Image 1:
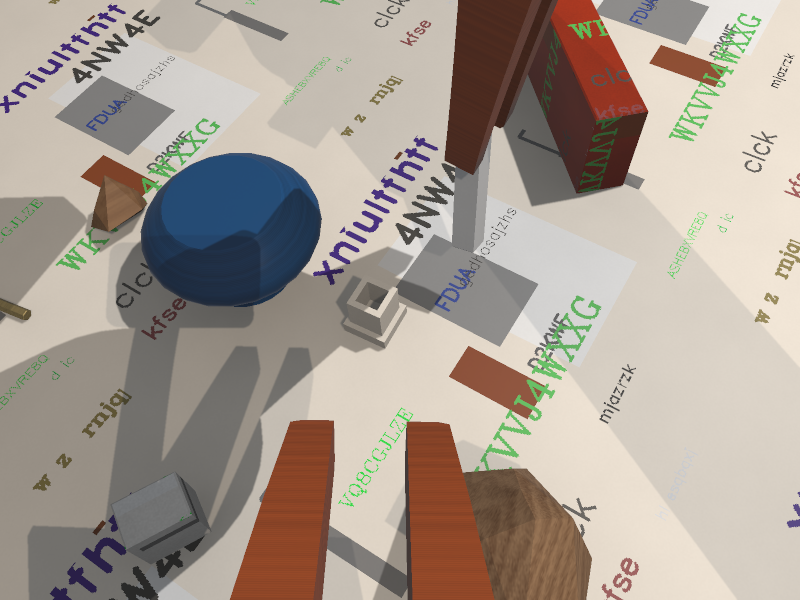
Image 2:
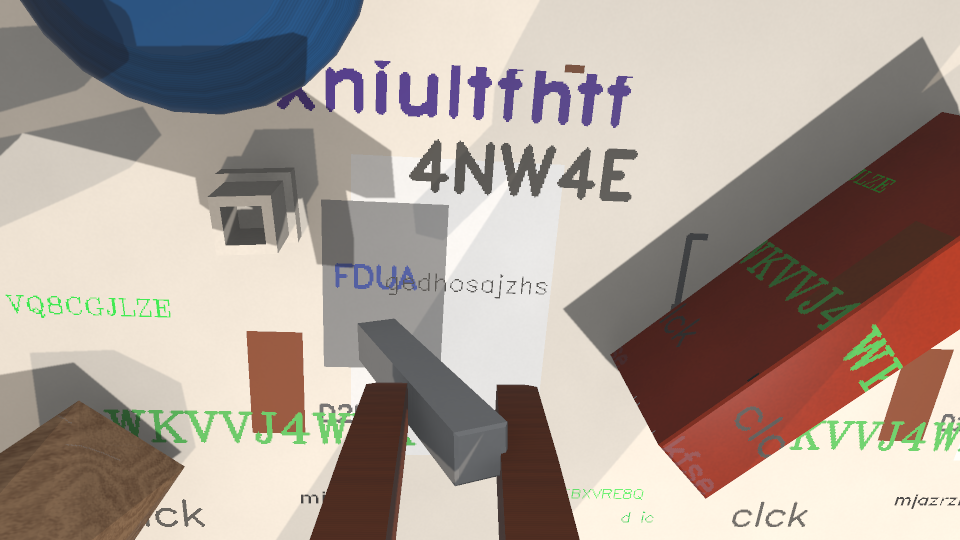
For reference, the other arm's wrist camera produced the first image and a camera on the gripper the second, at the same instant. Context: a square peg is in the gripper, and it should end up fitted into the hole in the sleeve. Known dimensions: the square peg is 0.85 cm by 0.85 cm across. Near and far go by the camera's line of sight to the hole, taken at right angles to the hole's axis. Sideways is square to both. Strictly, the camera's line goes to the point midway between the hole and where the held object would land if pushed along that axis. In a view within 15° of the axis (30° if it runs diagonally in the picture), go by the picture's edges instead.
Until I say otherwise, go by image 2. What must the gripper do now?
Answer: Tilt the square peg's tail end 13.6° left and 16.0° away from the camera, pivoting on its tip. Move the square peg 36.5 mm left and 9.0 mm toward the camera. Then slide it straight in.
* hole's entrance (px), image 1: [372, 295]
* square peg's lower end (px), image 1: [467, 244]
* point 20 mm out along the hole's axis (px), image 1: [367, 265]
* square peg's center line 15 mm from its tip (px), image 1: [469, 208]
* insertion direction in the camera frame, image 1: [0.04, 0.51, 0.86]
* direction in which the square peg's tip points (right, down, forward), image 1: [0.01, 0.78, 0.63]
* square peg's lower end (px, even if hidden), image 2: [376, 338]
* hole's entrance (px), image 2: [243, 225]
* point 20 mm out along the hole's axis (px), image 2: [217, 256]
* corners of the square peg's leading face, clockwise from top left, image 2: [359, 324], [391, 320], [393, 351], [360, 356]
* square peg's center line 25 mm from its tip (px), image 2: [410, 375]
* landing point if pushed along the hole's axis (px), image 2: [379, 318]
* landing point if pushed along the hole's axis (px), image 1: [466, 260]
